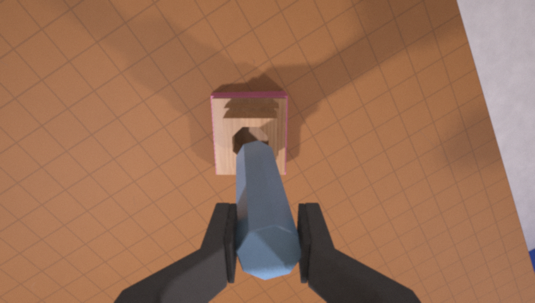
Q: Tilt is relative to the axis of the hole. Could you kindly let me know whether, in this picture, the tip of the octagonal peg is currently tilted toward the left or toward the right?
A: The tip is tilted toward the left.
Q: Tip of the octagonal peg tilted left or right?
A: Left
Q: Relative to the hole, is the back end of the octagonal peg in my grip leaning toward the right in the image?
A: Yes
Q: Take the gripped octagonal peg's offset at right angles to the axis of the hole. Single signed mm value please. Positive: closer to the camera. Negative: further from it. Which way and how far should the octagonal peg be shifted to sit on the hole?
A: 5
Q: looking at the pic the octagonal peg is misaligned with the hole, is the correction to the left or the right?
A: to the left
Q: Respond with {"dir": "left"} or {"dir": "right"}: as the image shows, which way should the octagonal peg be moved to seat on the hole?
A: {"dir": "left"}
